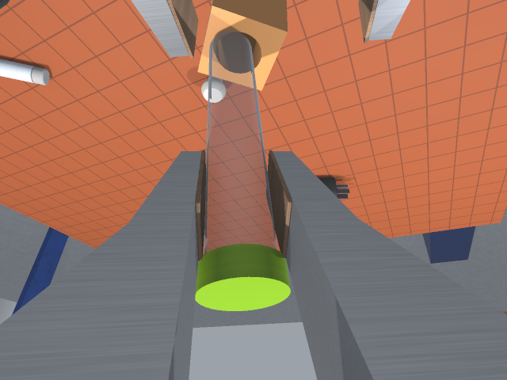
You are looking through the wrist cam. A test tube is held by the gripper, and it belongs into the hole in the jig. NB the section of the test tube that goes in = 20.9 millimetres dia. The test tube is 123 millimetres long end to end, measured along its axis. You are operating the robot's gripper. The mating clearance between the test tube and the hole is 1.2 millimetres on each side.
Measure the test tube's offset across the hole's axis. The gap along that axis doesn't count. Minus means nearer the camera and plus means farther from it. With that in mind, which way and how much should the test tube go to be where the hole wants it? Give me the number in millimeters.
+2.0 mm
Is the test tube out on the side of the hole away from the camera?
No
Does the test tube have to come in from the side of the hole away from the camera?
No
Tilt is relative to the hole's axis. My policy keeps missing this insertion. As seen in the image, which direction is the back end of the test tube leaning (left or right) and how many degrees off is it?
Right, 5 degrees
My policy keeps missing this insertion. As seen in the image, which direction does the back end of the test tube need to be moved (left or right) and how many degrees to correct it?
Left, 5 degrees
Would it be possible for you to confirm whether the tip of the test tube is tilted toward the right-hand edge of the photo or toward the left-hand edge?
It is tilted toward the left-hand edge.
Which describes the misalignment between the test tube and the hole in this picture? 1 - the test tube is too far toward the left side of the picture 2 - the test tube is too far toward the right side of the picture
1
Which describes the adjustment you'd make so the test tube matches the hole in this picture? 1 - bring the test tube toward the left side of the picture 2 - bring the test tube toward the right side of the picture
2
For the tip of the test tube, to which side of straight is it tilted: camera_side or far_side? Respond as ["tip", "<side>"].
["tip", "far_side"]
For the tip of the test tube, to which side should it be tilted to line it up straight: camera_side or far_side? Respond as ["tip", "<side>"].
["tip", "camera_side"]
